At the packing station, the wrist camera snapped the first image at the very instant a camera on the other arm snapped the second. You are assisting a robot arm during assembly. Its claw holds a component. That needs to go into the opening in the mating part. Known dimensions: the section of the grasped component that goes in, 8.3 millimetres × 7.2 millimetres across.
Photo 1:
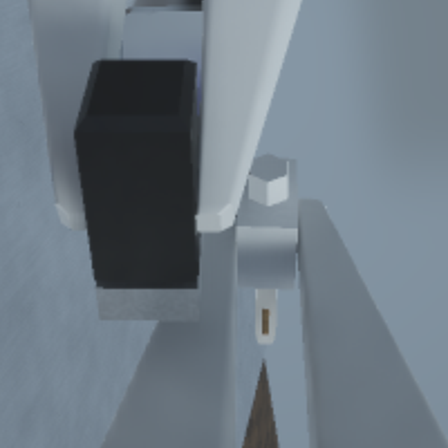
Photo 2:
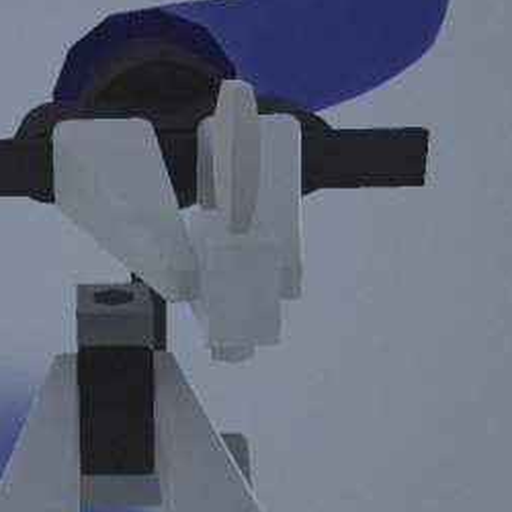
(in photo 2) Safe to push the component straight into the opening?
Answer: No. Turn the component 2° clockwise, as seen from its tail end. Shift the component 21 mm to the left and 25 mm further from the camera. Then slide it straight in.
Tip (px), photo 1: (268, 167)
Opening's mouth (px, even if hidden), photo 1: (154, 279)
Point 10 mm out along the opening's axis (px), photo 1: (157, 322)
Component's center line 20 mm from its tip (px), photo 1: (267, 244)
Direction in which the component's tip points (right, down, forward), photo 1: [-0.03, -0.83, -0.55]
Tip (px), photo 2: (229, 353)
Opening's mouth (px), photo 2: (113, 297)
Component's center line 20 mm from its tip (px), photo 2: (232, 239)
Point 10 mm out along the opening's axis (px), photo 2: (112, 250)
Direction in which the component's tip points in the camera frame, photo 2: [0.03, 0.96, 0.27]
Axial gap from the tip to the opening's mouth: 0 mm
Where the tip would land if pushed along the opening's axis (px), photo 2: (229, 354)
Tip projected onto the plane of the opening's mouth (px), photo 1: (268, 166)
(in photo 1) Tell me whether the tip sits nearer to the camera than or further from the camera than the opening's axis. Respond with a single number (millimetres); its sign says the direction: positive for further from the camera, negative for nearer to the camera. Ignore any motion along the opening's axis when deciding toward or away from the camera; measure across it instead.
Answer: 26
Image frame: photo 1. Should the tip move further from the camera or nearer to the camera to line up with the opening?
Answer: Nearer
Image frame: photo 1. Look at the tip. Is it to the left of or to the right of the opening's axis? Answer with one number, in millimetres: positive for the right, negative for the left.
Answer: 20
